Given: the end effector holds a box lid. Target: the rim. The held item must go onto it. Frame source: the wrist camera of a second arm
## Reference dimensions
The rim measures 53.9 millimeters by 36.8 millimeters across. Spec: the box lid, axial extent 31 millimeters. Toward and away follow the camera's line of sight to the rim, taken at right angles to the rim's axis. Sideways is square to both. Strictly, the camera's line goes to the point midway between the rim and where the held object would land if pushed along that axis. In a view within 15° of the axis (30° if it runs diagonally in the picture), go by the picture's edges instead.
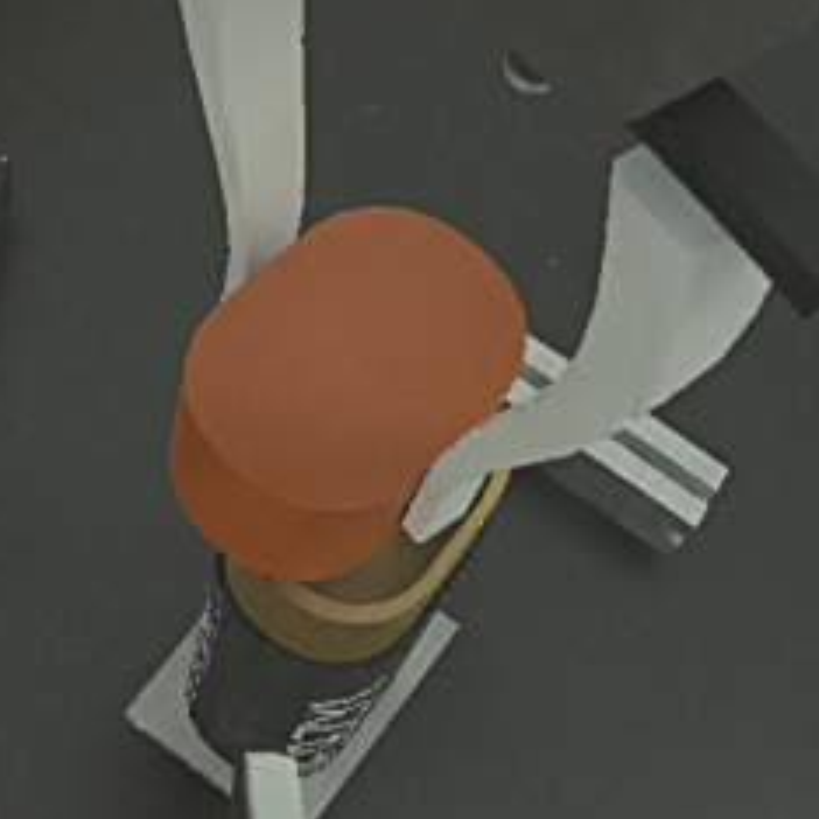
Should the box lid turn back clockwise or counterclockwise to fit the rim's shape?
counterclockwise
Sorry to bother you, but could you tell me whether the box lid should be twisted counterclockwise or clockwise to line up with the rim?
Counterclockwise
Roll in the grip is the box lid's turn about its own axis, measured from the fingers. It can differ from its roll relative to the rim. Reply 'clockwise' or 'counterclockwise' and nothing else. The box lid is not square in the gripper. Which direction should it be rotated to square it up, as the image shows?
clockwise
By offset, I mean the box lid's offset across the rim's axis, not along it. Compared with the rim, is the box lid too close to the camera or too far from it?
Too far
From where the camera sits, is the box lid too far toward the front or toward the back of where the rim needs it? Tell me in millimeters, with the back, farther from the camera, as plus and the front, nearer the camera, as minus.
+3.0 mm
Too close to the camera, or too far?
Too far.
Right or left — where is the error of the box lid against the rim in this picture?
Left
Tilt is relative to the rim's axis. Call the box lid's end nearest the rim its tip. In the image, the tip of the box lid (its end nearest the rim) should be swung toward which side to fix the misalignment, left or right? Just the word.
right
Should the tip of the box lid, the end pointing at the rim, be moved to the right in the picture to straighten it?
Yes
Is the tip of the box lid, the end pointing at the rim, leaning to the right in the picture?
No
